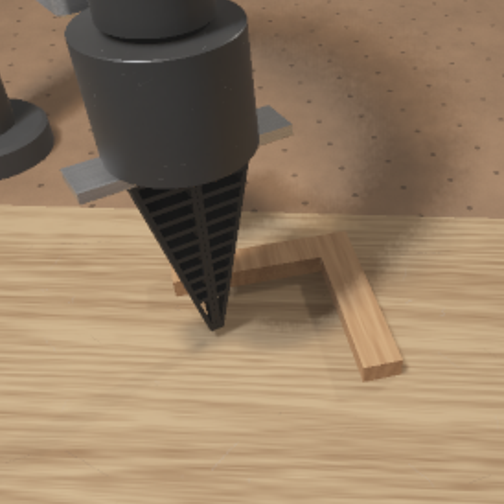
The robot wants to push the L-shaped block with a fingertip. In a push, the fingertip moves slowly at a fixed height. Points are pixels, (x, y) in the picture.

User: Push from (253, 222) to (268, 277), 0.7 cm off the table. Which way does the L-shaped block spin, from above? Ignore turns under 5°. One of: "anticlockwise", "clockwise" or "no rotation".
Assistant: anticlockwise
